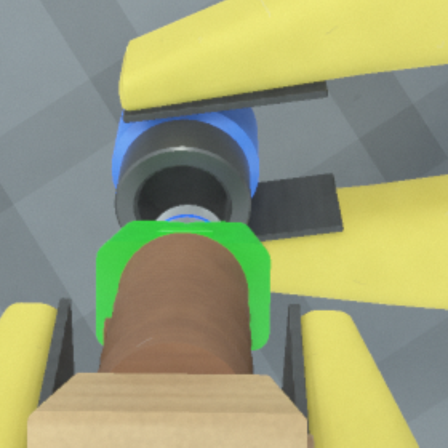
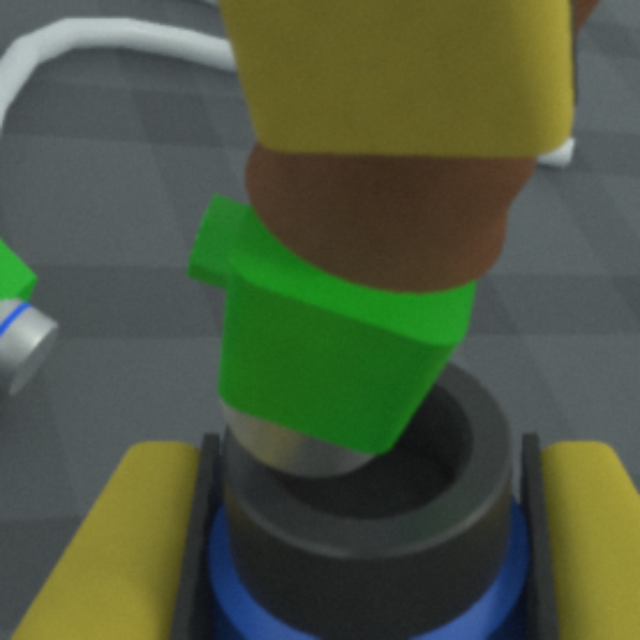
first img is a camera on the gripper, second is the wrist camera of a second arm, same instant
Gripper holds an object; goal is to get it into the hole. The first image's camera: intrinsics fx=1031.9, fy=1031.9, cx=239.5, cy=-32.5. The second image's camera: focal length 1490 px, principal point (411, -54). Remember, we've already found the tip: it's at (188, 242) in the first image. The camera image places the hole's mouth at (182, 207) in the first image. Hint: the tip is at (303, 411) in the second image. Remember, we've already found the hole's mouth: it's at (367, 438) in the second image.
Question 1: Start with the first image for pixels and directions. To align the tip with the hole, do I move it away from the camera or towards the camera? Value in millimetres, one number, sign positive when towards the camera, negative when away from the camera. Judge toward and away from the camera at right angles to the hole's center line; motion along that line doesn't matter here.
4.5
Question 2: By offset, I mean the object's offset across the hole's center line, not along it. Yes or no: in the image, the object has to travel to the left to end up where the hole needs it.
Yes
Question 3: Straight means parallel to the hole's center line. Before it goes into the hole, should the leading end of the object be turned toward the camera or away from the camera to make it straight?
toward
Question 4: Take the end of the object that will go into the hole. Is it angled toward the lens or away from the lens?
Away from the lens
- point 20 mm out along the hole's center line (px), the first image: (176, 292)
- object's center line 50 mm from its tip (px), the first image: (172, 413)
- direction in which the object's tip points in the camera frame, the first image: [-0.02, -0.10, 1.00]
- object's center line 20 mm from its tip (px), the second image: (376, 198)
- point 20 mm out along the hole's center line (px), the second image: (364, 212)
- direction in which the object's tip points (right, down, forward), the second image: [-0.27, 0.85, 0.46]
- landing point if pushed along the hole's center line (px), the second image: (304, 440)
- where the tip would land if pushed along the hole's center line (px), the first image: (188, 231)
